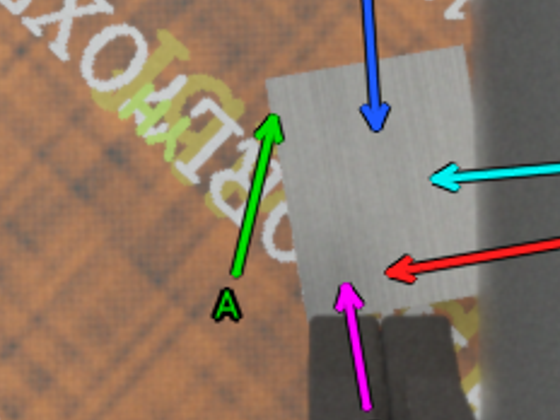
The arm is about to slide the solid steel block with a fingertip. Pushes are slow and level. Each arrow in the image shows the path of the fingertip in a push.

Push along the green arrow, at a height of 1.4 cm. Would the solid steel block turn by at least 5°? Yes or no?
Yes
